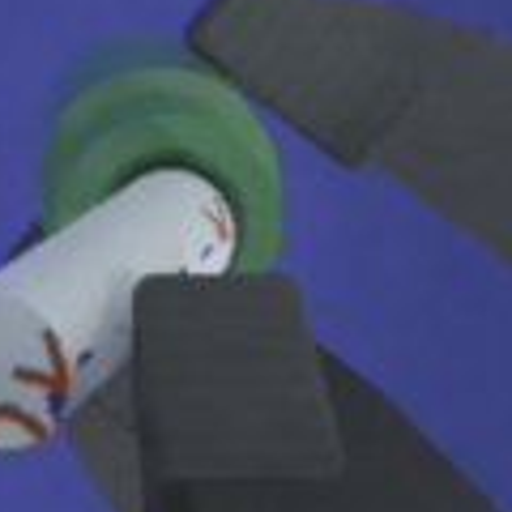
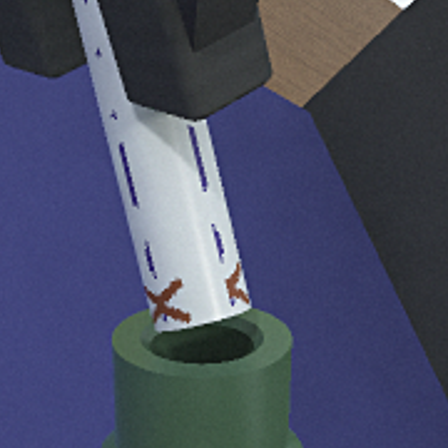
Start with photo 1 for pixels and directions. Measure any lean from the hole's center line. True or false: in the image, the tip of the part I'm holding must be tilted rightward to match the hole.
False
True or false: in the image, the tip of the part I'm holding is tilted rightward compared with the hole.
True
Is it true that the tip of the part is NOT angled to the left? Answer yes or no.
yes
